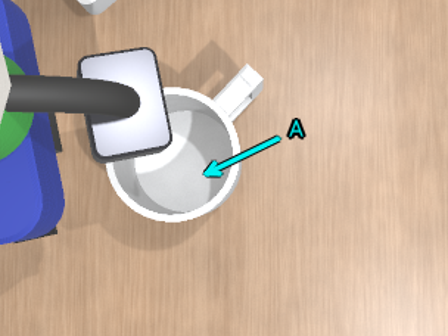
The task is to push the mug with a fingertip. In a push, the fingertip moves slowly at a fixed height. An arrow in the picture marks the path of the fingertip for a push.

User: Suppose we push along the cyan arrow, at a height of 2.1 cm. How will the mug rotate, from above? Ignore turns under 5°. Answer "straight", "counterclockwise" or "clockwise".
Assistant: clockwise
